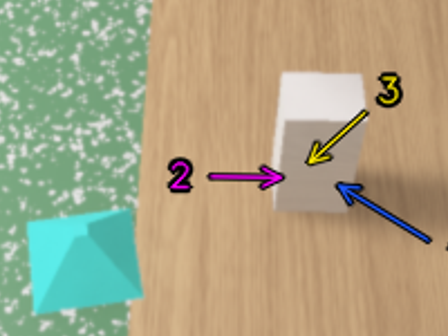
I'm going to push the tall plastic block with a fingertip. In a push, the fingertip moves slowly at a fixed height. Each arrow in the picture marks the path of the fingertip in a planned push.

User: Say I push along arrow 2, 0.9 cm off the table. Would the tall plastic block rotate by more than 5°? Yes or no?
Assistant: No
